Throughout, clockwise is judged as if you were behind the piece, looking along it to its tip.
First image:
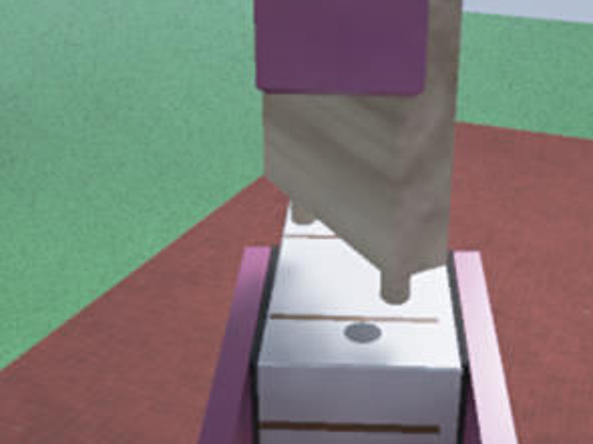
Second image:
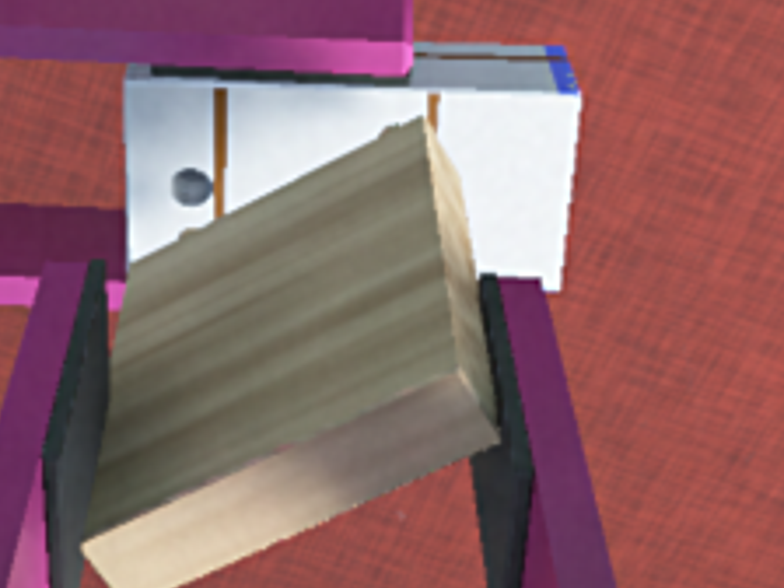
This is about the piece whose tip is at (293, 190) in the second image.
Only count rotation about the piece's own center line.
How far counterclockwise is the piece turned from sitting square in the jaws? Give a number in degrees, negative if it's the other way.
32
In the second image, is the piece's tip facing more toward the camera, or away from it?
Away
